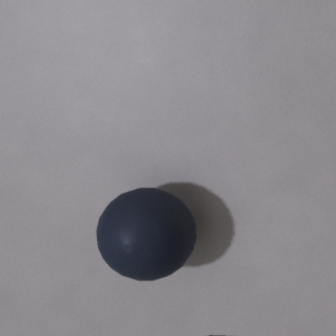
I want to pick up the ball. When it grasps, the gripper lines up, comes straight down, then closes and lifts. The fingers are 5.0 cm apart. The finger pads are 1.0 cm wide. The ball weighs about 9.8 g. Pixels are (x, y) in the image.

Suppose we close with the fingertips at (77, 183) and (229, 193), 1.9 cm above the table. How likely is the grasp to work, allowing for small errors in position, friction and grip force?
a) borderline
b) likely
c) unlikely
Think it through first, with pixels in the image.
Way in: clear.
The fingers overlap it by 0.7 cm from their tips.
They only catch its edge, so the first finger pushes it aside.
Answer: c
